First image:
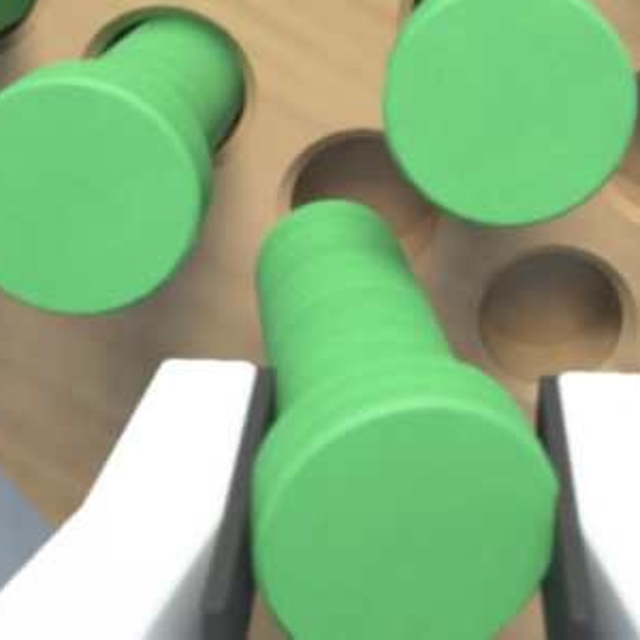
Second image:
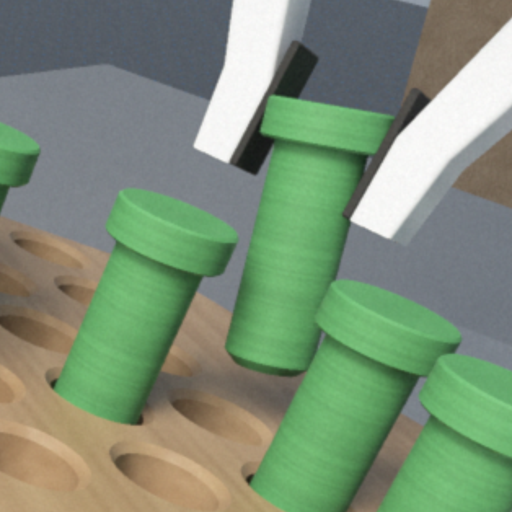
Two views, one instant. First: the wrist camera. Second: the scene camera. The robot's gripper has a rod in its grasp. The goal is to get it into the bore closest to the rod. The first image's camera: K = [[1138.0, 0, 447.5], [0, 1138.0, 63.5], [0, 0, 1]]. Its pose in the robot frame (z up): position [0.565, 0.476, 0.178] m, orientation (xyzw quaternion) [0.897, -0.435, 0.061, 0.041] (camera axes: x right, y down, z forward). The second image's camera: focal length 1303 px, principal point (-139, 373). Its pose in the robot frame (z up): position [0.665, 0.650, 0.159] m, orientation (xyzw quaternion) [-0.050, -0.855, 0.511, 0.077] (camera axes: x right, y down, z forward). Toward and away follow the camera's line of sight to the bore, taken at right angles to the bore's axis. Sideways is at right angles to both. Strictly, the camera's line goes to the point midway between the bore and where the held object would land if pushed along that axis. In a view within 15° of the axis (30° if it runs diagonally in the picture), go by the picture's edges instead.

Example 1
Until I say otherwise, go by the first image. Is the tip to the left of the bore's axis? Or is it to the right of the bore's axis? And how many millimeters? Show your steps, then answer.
Tip at (327, 263), bore at (364, 213)
Gap along the axis ≈ 12.1 mm
Pushed straight in, it lands at (336, 222)
Its miss has a component of 25.5 px left
Scale that way ≈ 8.55 px/mm
Offset = 25.5 / 8.55 = 3.0 mm
Final answer: left, 3.0 mm
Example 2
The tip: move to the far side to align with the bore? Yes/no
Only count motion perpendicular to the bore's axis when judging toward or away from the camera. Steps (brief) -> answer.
The first image: tip at (327, 263), bore at (364, 213)
The second image: tip at (265, 367), bore at (219, 416)
Let g be the gap along the axis, d the offset away from the first image's camera, and s the offset to the right in the first image
s ≈ -3.0 mm
In the first image it looks 5.8 mm out along the axis: 0.35 g + 0.93 d + 0.03 s = 5.8
In the second image it looks 11.5 mm out along the axis: 0.95 g + 0.28 d + 0.15 s = 11.5
Solving: g = 12.0 mm, d = 1.8 mm
Final answer: no
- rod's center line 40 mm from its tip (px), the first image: (394, 481)
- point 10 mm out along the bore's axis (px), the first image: (359, 245)
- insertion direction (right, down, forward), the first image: [-0.02, -0.22, 0.97]
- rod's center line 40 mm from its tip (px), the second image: (321, 147)
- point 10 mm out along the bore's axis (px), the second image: (242, 369)
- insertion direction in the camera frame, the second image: [-0.31, 0.87, 0.39]
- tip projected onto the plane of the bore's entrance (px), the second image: (237, 424)
